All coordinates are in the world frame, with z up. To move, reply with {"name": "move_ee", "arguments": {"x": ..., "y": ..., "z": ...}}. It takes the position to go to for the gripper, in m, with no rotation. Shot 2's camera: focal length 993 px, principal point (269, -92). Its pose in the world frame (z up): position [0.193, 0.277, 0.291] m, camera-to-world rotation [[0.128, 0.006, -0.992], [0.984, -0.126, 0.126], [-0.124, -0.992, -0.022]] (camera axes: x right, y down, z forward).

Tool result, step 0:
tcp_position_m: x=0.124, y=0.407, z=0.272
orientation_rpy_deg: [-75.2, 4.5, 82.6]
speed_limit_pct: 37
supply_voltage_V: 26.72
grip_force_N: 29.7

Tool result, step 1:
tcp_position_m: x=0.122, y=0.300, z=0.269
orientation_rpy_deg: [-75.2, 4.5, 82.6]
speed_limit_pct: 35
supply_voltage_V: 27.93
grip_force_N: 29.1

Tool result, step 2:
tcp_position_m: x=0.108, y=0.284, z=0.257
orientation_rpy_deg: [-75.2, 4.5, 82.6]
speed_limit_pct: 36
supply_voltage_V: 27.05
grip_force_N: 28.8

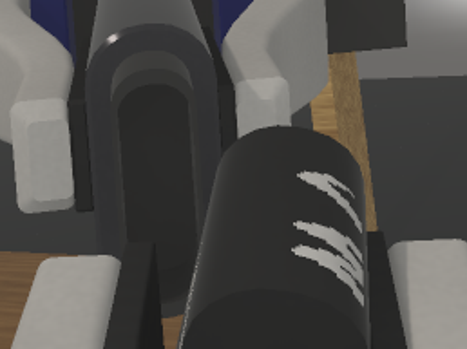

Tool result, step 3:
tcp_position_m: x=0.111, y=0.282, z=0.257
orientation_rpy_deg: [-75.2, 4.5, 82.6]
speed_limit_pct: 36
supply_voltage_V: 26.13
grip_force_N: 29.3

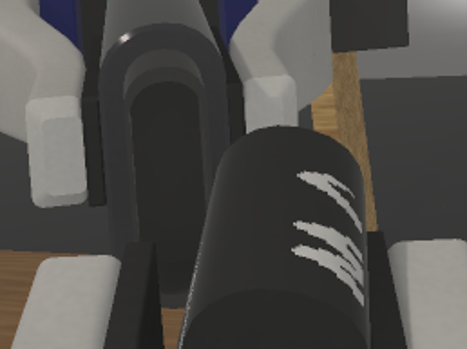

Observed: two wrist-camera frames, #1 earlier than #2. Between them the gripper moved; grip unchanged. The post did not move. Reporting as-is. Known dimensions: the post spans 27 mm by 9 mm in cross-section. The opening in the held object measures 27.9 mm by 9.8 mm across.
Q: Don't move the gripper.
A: {"name": "move_ee", "arguments": {"x": 0.111, "y": 0.282, "z": 0.257}}
